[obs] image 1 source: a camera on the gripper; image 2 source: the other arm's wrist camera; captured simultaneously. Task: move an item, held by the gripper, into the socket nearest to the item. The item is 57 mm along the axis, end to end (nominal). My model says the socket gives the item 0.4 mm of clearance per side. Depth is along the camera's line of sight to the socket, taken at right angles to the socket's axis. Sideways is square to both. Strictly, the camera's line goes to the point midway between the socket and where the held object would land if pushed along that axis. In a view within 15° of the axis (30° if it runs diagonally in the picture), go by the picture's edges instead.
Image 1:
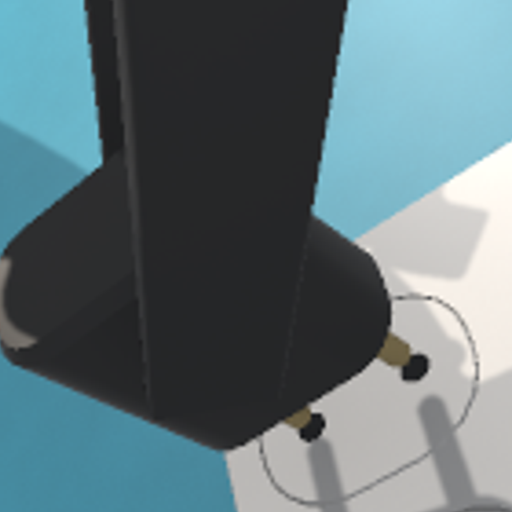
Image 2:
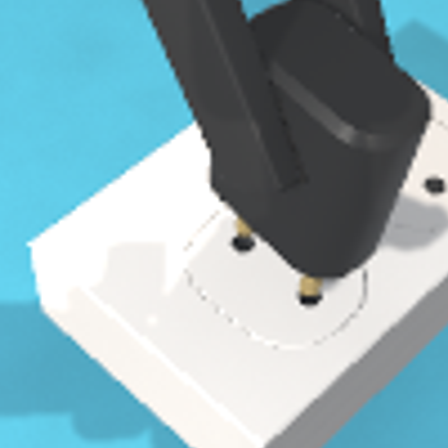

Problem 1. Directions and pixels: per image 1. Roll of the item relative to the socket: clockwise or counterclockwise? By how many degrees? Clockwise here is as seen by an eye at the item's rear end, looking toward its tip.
clockwise, 2°

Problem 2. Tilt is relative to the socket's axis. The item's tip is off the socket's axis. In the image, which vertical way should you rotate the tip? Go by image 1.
Down

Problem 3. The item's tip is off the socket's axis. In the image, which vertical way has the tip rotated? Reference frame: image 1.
Up

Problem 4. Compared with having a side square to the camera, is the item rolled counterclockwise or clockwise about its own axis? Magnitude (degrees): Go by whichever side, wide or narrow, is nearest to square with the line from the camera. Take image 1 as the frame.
clockwise, 36°
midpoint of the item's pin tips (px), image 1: [349, 386]
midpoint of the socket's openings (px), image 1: [362, 398]
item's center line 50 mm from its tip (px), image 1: [125, 262]
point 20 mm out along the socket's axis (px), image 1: [292, 337]
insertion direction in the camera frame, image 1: [0.58, 0.46, 0.68]
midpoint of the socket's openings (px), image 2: [276, 269]
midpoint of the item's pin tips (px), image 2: [276, 258]
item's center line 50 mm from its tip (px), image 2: [329, 92]
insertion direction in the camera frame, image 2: [-0.06, 0.63, 0.78]
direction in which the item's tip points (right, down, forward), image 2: [-0.21, 0.63, 0.75]
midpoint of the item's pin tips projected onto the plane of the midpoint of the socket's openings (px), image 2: [275, 269]
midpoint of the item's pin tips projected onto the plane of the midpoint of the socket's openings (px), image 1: [362, 397]
